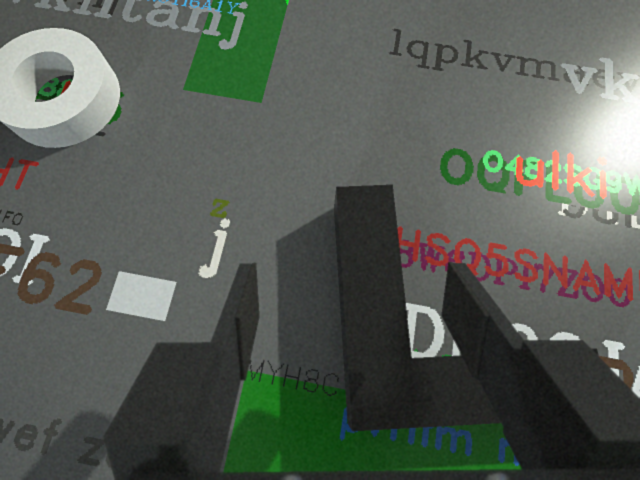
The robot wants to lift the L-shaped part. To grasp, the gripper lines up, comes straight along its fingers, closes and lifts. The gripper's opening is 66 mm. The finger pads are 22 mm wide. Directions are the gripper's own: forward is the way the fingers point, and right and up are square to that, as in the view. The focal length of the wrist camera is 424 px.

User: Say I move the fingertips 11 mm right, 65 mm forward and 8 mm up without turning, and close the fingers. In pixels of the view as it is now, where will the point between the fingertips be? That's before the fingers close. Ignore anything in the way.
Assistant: (364, 209)

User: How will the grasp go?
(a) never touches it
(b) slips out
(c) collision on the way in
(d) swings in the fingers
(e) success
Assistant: e
